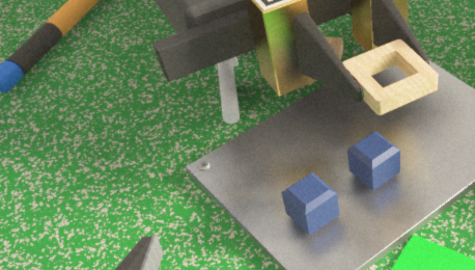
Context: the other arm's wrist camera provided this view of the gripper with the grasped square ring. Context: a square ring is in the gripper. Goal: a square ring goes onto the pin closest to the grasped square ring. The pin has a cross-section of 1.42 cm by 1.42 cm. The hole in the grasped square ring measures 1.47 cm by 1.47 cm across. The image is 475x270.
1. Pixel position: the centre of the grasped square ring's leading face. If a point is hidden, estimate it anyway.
[389, 83]

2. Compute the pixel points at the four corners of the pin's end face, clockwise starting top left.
[354, 145], [374, 132], [393, 146], [372, 160]

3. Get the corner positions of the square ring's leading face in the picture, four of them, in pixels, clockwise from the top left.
[342, 77], [400, 53], [438, 89], [378, 116]

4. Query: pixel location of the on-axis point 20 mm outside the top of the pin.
[371, 105]

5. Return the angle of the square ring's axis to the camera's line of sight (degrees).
50 degrees

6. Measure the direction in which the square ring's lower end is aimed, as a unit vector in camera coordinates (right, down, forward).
[0.03, 0.62, 0.79]

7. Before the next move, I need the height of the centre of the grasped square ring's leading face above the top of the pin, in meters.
0.0232 m

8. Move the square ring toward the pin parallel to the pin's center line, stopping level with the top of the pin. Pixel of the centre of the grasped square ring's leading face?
[390, 131]

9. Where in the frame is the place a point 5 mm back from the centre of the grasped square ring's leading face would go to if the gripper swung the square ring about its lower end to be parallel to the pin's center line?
[389, 72]

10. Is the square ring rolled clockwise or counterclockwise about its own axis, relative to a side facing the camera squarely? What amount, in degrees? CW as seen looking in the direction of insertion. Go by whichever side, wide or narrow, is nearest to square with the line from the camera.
counterclockwise, 32 degrees

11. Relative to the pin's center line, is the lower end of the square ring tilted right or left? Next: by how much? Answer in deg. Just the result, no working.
0 degrees

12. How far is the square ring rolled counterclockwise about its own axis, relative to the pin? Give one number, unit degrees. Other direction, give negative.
-10

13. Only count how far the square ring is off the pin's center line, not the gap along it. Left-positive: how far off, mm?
-6.8 mm

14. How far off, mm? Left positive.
-6.8 mm

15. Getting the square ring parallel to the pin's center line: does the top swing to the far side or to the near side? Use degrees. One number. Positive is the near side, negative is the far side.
0

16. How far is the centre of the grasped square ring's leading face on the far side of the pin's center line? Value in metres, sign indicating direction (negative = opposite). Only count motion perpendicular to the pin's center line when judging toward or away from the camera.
+0.0074

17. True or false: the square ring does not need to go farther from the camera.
True

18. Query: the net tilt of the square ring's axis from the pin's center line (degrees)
0 degrees
